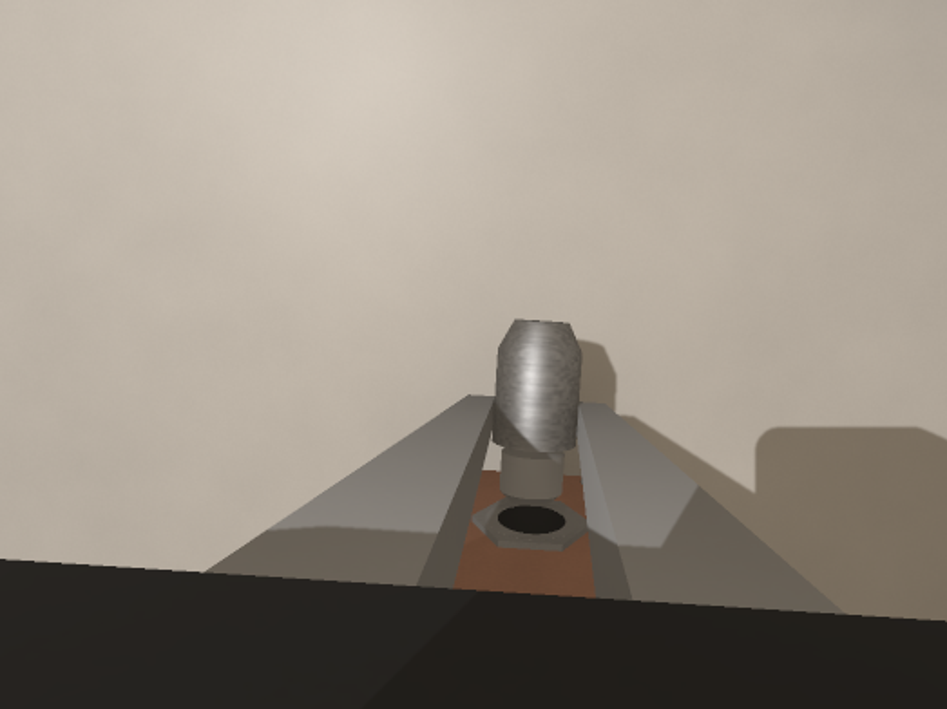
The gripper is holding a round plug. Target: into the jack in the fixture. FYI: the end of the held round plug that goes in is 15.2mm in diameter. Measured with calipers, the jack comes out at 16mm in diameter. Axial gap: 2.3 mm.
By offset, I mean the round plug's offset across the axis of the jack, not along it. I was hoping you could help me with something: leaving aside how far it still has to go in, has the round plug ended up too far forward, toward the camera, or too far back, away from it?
back
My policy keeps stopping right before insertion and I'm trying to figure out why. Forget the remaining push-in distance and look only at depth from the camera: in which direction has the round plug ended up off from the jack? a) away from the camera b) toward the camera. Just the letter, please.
a
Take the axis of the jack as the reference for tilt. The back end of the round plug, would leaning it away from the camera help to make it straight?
No
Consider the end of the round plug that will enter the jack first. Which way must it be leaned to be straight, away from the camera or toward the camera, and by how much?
Away from the camera, 5°
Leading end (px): (529, 499)
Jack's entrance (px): (531, 519)
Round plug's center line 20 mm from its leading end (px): (535, 417)
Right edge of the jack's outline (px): (565, 521)
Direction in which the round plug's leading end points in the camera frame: [-0.07, 1.00, 0.06]
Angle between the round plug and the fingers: 95°
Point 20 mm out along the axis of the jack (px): (536, 436)
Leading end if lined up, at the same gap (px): (532, 510)
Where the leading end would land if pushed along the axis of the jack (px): (529, 508)
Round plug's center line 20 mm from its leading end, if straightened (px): (535, 419)
